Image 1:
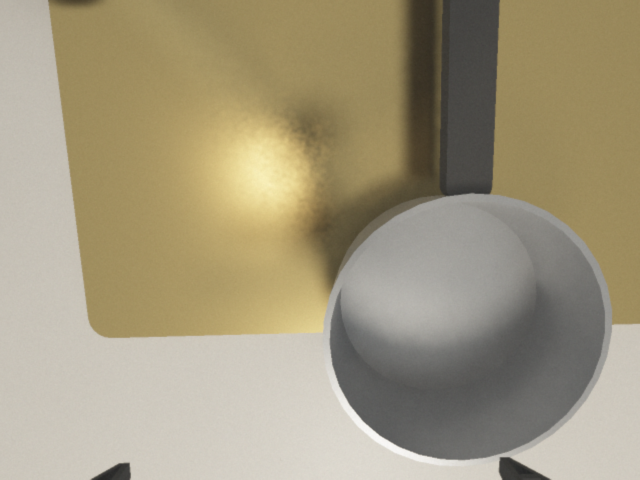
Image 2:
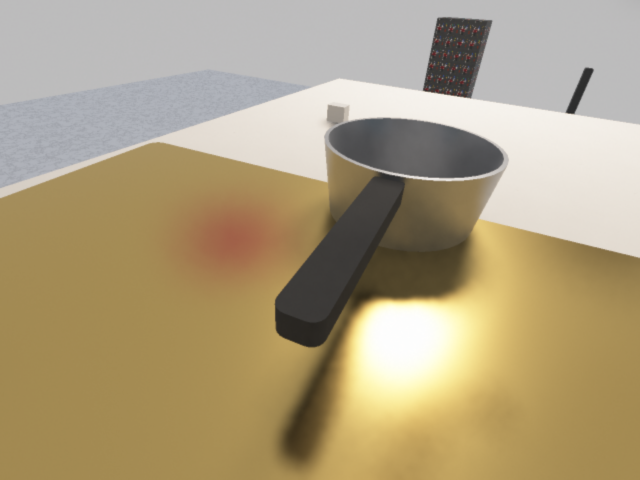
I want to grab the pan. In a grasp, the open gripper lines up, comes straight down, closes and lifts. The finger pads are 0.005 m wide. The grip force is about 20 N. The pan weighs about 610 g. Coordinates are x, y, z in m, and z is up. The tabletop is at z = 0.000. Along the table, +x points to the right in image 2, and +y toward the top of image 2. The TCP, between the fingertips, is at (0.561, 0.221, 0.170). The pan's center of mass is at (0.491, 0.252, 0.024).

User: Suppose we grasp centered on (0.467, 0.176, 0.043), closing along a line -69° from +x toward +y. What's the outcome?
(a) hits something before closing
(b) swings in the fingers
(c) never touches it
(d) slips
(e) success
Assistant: b
